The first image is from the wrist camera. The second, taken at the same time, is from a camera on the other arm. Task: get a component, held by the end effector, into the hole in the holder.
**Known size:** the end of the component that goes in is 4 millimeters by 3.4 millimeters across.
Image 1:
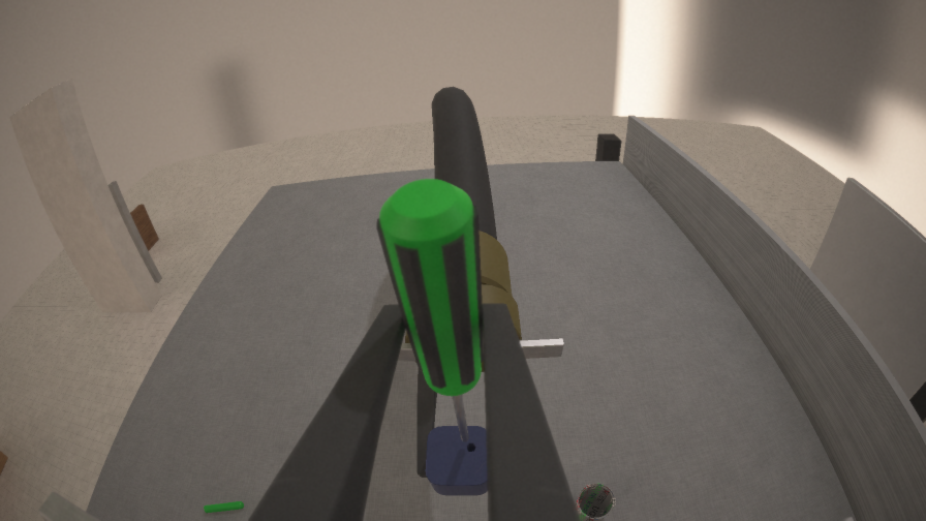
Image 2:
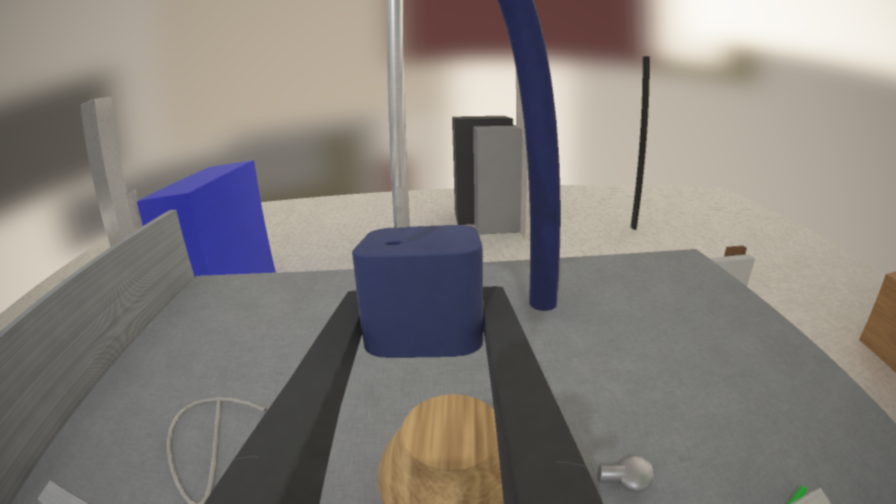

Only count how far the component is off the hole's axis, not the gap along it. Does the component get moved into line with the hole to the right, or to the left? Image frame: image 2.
left

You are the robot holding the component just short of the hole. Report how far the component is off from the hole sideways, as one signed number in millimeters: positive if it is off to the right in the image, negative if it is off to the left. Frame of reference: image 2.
+2 mm

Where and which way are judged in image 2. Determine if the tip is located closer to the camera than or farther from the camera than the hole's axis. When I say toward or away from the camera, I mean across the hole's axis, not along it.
closer

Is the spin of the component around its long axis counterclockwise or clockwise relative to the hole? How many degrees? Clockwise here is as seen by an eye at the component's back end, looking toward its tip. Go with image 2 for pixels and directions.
Unclear from this view: somewhere between 21° clockwise and 8° counterclockwise. I'd look again from closer, or from another side.

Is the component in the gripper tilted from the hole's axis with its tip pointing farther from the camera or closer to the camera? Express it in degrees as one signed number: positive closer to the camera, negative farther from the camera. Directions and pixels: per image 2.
1
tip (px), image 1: (465, 438)
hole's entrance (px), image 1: (471, 447)
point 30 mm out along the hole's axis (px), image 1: (468, 426)
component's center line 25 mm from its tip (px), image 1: (461, 420)
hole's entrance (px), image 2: (393, 242)
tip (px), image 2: (402, 227)
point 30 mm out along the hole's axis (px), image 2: (386, 122)
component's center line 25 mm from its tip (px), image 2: (397, 122)
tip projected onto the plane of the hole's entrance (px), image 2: (403, 245)
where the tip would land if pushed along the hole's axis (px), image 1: (465, 441)
